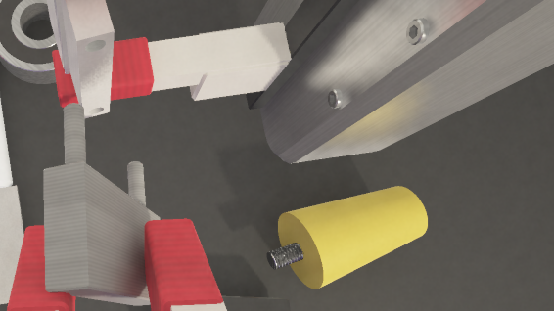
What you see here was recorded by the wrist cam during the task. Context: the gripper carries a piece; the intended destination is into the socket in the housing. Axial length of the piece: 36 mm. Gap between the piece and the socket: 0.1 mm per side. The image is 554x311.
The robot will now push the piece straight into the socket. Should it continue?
Not yet. Tilt the piece's tail end 12 degrees right and 7 degrees farther from the camera, pivoting on its leading end. Turn it 23 degrees clockwise, as seen from its tail end. Move the piece 0.7 mm right and 3.3 mm farther from the camera. Then guide it straight in.
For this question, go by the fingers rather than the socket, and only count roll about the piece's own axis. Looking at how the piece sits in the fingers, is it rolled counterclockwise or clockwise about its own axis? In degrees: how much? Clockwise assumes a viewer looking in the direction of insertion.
23 degrees counterclockwise
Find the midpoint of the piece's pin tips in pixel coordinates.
[108, 138]
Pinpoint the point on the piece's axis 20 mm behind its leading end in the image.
[113, 225]
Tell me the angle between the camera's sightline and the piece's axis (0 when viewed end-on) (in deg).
66
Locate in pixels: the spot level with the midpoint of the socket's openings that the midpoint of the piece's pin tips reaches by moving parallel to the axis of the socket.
[91, 78]
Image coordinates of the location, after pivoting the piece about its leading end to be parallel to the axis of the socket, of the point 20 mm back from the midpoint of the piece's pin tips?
[132, 224]
